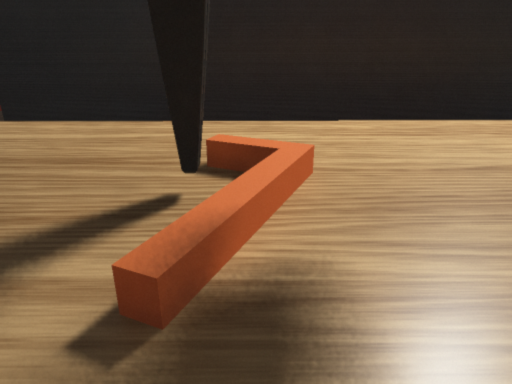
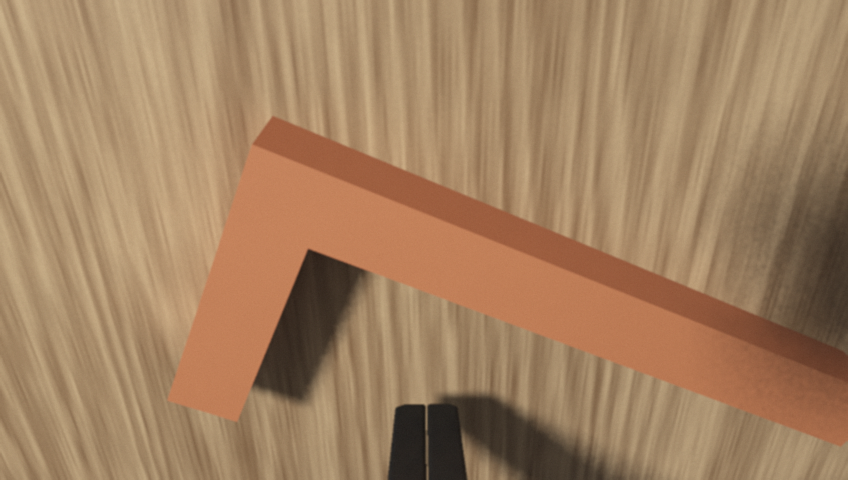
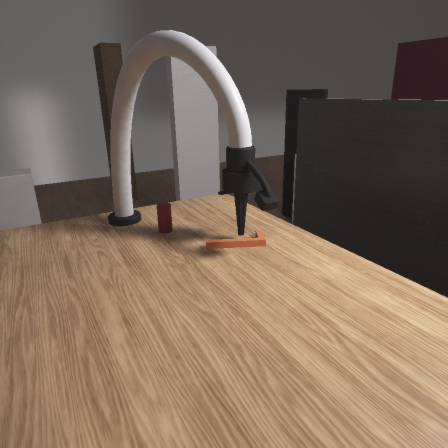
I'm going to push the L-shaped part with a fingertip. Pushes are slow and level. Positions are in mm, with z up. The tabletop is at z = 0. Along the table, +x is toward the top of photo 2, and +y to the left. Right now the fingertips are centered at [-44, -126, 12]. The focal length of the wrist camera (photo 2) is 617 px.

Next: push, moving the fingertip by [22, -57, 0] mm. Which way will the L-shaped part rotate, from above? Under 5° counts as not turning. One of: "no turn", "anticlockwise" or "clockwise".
anticlockwise
